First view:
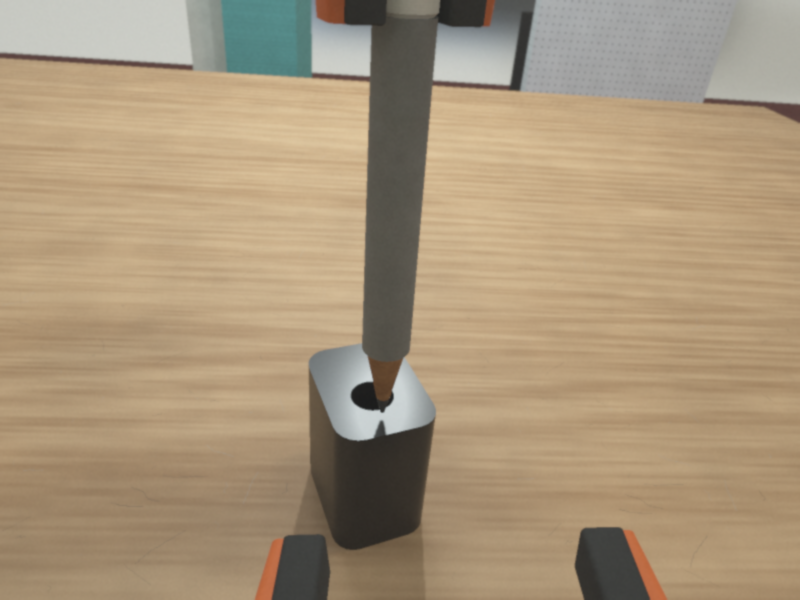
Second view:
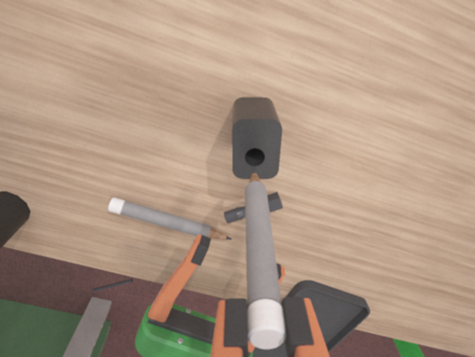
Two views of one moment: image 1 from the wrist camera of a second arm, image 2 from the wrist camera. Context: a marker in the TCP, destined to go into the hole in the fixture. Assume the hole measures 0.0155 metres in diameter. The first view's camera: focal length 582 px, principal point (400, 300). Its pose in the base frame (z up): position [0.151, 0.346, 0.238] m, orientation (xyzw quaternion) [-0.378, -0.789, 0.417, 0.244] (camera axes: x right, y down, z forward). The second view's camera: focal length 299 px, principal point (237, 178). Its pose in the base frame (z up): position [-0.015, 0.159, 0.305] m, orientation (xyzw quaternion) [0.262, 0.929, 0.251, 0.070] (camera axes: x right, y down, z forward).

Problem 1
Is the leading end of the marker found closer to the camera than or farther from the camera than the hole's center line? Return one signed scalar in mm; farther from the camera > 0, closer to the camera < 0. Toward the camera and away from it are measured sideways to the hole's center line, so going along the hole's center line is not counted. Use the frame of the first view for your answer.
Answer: -10.2

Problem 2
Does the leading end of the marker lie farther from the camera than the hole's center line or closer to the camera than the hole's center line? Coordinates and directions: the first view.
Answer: closer

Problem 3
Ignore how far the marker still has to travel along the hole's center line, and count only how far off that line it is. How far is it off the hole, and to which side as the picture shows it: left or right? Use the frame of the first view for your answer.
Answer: 3.8 mm to the right

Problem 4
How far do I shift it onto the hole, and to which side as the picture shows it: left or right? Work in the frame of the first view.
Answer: 3.8 mm to the left

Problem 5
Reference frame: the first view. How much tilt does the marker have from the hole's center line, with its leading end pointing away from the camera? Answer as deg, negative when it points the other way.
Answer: 0

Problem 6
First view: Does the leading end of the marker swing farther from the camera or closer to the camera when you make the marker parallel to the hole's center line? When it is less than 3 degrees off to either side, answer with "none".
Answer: none

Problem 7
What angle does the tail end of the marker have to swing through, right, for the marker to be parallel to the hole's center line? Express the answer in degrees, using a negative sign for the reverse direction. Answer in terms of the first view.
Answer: 1

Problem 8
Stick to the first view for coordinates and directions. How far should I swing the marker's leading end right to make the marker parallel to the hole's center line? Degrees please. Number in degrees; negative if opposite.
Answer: -1

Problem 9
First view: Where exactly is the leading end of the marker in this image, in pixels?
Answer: (382, 411)

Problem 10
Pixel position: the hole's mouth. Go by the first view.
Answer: (372, 395)

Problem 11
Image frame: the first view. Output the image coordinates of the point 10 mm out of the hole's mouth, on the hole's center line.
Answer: (373, 373)

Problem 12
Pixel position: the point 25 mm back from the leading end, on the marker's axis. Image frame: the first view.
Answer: (385, 352)

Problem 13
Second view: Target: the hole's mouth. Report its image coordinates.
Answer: (254, 157)

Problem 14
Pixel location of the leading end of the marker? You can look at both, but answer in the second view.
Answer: (254, 171)

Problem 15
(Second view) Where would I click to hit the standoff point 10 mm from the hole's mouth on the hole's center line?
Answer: (255, 163)

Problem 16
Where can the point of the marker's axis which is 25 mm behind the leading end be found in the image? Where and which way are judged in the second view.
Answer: (255, 188)

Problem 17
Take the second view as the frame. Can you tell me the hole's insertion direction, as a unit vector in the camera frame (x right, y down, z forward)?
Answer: [0.00, -0.50, 0.86]

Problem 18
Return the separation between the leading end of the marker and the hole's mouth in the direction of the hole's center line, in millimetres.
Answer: 2.3

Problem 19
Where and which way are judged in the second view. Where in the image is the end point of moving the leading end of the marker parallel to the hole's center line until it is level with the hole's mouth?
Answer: (253, 169)

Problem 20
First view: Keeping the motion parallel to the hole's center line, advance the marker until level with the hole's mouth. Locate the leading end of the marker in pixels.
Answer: (382, 416)
